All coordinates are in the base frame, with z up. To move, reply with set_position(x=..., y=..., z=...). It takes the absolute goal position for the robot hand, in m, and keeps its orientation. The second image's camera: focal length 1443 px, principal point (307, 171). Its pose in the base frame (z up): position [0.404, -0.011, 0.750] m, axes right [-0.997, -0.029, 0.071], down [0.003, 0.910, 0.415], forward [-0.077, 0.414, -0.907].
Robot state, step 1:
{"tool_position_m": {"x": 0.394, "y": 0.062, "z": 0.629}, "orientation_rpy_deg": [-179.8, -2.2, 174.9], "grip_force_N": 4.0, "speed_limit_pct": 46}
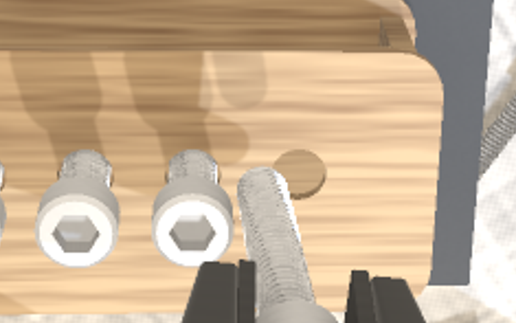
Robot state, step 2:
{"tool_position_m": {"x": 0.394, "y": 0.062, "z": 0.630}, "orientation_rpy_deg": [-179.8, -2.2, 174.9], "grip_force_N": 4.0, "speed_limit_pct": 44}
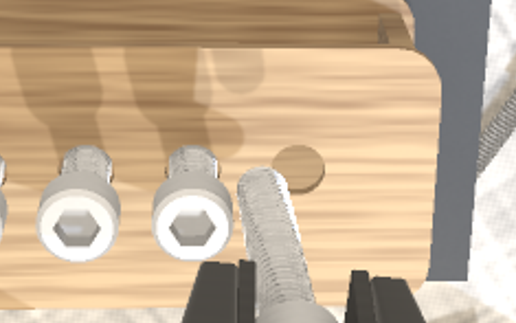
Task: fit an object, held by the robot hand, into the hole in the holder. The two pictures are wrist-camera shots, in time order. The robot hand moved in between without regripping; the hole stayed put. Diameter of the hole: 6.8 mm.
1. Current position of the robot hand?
{"x": 0.394, "y": 0.062, "z": 0.630}
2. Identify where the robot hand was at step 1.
{"x": 0.394, "y": 0.062, "z": 0.629}
